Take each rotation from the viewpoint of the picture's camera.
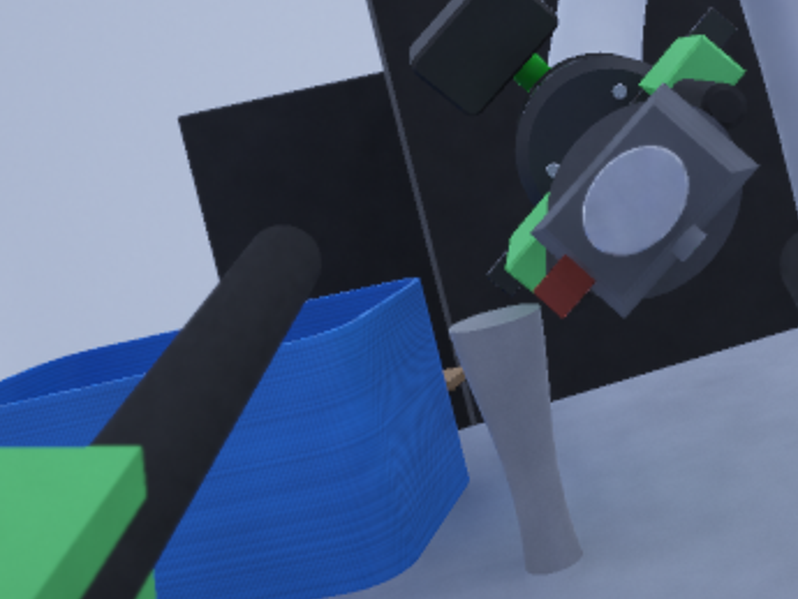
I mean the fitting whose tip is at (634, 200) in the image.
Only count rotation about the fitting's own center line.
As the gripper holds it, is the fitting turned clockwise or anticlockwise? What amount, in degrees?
clockwise, 1 degree
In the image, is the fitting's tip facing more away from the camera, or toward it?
toward
